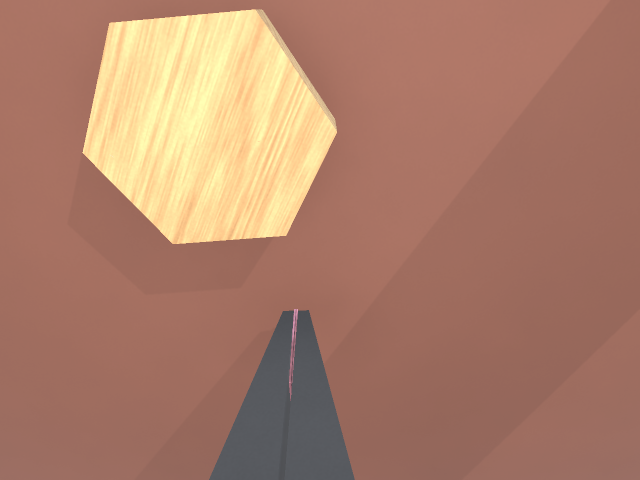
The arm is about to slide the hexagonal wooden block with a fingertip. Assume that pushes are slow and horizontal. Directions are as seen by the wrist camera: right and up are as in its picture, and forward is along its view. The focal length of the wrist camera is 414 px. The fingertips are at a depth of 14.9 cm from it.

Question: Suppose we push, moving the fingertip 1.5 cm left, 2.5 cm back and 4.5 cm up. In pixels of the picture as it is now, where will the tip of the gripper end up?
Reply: (242, 192)

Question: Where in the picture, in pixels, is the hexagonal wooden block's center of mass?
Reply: (214, 135)

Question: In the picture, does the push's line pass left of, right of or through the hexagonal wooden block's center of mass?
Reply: Through it

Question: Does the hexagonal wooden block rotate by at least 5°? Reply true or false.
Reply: false
